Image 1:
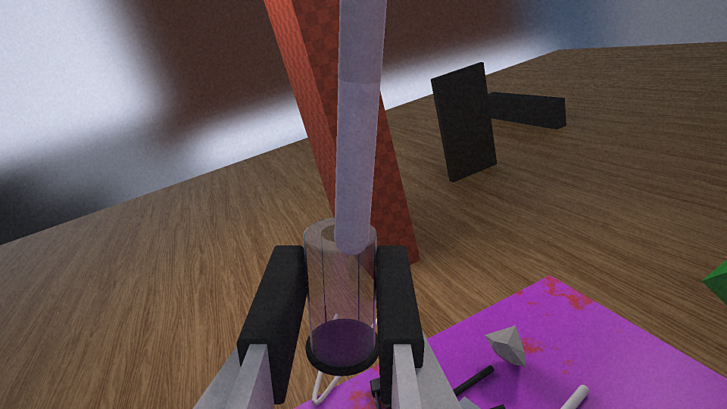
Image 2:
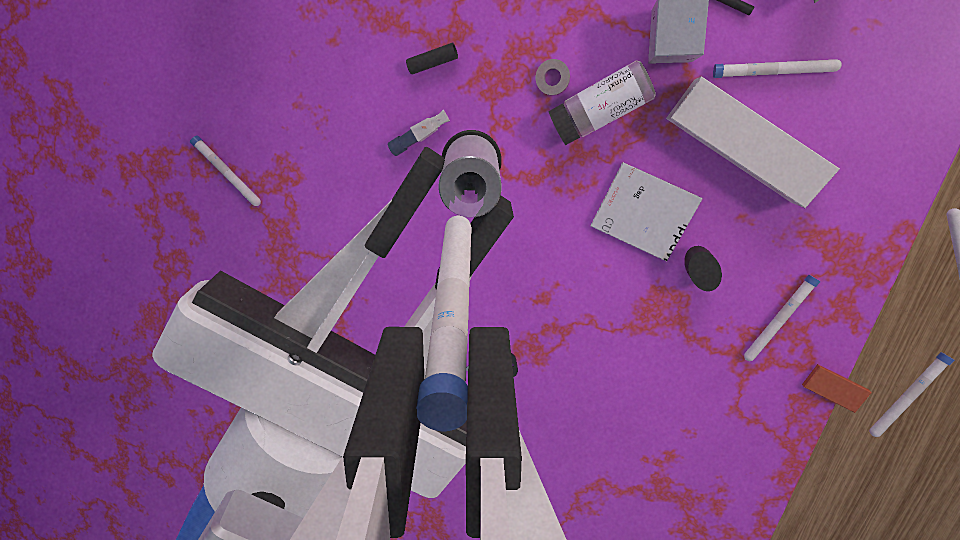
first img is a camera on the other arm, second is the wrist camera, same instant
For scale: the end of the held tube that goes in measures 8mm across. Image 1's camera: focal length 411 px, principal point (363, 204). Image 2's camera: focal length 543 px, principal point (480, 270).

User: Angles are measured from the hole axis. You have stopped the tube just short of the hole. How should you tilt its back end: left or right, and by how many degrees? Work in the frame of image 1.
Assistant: Left, 3°
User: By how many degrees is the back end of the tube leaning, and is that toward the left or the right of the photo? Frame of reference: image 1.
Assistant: 3°, toward the right.
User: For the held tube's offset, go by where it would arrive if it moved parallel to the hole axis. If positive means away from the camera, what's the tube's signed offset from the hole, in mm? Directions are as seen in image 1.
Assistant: -11.3 mm
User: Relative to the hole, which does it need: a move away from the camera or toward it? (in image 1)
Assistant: away
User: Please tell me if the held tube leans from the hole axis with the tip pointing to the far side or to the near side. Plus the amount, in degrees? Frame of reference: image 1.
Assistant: 5 deg to the far side
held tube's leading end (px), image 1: (350, 251)
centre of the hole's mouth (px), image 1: (340, 232)
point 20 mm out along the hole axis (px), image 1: (338, 159)
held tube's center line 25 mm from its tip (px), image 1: (355, 153)
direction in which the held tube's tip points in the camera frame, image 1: [-0.06, 0.87, 0.49]
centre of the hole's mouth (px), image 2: (470, 187)
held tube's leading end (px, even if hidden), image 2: (458, 223)
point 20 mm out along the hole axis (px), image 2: (469, 207)
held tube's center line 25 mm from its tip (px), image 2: (455, 261)
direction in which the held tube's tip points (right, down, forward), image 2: [0.00, -0.50, 0.87]
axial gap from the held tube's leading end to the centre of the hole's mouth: 0.9 mm
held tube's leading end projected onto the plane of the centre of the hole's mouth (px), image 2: (458, 222)
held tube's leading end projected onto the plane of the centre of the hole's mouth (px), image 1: (351, 254)
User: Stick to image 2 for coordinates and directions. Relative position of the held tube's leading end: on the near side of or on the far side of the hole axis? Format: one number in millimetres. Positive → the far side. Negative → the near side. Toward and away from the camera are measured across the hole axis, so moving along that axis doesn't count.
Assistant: 11.3
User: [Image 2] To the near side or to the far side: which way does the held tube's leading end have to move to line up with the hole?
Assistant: near side
